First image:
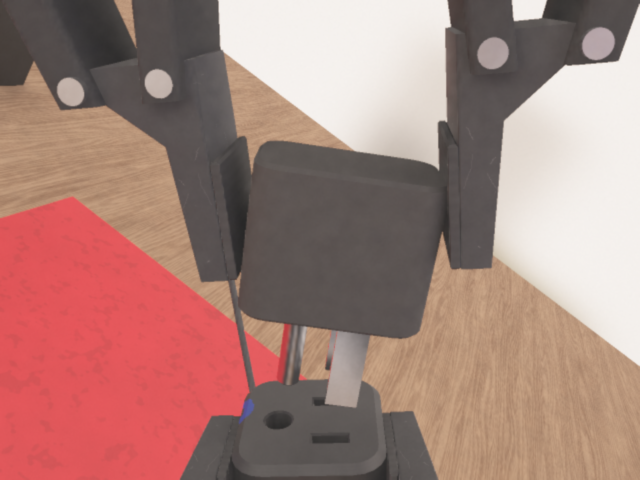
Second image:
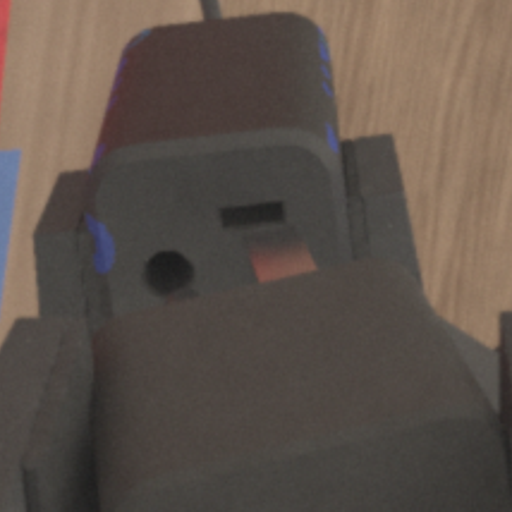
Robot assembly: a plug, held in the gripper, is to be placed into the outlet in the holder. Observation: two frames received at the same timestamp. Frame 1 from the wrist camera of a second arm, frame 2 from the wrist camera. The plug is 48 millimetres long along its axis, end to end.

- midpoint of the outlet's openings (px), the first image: [305, 419]
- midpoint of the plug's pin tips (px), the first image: [315, 384]
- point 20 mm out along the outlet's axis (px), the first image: [301, 336]
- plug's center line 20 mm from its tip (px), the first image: [329, 298]
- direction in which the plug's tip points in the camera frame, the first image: [-0.15, 0.93, 0.34]
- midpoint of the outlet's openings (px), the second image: [216, 268]
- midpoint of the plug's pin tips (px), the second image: [233, 293]
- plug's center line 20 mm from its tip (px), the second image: [264, 384]
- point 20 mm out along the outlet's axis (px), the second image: [210, 359]
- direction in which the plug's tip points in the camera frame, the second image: [-0.21, -0.24, 0.95]
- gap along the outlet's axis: 8.1 mm
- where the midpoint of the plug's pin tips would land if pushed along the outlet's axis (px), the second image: [234, 259]
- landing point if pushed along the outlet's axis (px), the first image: [317, 416]
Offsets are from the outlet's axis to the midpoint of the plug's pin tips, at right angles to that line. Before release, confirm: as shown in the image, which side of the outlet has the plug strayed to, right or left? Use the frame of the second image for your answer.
Right
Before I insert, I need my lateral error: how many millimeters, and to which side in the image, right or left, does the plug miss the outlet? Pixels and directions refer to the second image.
2.1 mm, right
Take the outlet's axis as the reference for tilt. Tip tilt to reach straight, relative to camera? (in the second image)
2.6° toward the camera.
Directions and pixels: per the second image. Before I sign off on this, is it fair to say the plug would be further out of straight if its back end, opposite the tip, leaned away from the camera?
No
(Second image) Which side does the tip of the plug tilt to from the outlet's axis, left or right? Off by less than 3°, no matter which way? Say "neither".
left
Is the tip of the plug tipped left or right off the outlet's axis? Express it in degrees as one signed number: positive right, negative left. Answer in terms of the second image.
-10.5
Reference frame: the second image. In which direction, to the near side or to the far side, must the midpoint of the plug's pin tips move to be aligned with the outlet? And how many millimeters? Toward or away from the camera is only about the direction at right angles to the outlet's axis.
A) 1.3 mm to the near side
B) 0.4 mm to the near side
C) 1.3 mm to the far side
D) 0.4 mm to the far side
C
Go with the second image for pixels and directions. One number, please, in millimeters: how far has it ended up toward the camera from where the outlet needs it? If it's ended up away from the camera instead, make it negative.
+1.3 mm
